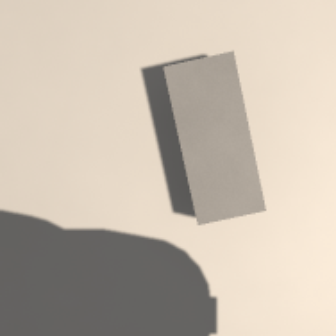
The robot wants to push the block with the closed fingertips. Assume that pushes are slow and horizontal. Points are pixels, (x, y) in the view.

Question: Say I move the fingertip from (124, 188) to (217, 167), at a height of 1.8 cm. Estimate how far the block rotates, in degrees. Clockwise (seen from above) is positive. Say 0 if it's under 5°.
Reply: -38

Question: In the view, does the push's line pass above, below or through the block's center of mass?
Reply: Below it

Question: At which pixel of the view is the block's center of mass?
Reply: (216, 142)
